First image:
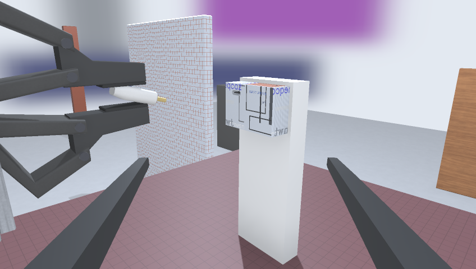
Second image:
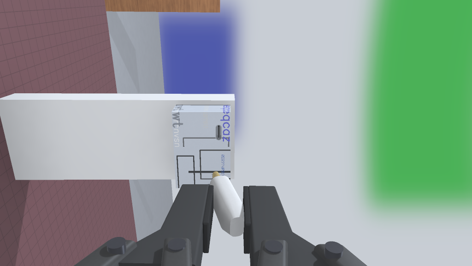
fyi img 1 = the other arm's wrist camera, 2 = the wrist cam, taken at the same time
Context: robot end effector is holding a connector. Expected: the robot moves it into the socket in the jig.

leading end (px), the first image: x=163, y=99
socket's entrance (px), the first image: x=236, y=92
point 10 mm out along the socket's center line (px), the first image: x=225, y=93
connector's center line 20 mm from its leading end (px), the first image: x=131, y=93
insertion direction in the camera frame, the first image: [0.75, -0.16, 0.64]
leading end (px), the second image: x=215, y=180
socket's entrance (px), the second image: x=218, y=132
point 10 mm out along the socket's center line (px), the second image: x=218, y=138
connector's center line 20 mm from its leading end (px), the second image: x=228, y=207
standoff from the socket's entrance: 58.8 mm
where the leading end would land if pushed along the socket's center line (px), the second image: x=219, y=132
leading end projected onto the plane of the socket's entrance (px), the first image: x=236, y=92
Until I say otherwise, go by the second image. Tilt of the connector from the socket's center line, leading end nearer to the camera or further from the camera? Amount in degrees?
nearer, 0.5 degrees
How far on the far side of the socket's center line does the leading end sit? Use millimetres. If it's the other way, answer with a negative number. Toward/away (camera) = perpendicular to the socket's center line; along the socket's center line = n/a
-0.1
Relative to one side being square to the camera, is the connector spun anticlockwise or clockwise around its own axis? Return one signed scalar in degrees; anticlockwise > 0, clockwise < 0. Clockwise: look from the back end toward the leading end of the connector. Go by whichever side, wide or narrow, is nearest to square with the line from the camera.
-22.2
